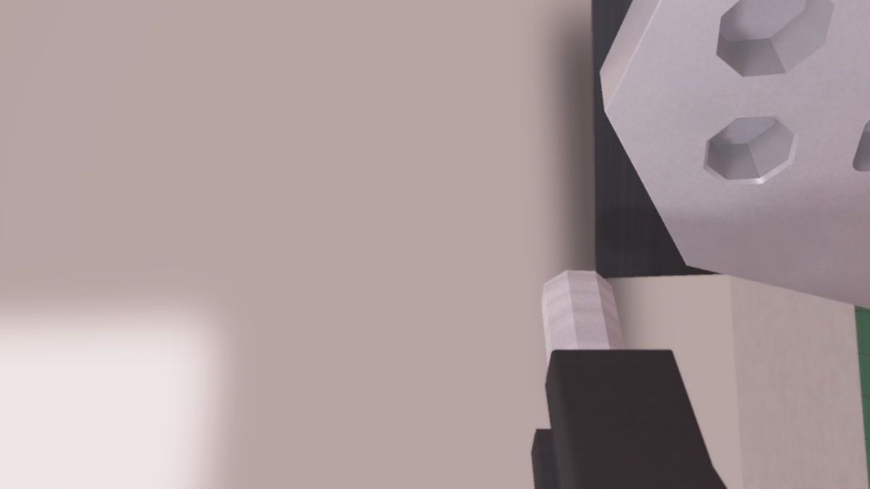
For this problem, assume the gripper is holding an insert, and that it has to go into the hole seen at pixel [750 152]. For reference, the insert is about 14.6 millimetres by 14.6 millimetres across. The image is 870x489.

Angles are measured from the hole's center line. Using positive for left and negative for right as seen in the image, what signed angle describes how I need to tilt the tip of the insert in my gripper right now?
-5°
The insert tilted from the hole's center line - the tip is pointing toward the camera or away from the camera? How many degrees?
3° away
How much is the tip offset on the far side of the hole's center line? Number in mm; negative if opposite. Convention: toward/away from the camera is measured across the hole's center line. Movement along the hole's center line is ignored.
21.6
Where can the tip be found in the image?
(576, 294)
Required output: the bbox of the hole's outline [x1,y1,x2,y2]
[707, 119, 794, 182]
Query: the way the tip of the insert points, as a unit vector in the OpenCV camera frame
[0.05, -0.66, 0.75]
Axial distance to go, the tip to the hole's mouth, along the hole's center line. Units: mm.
11.6 mm
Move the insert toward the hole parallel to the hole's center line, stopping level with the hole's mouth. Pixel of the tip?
(574, 256)
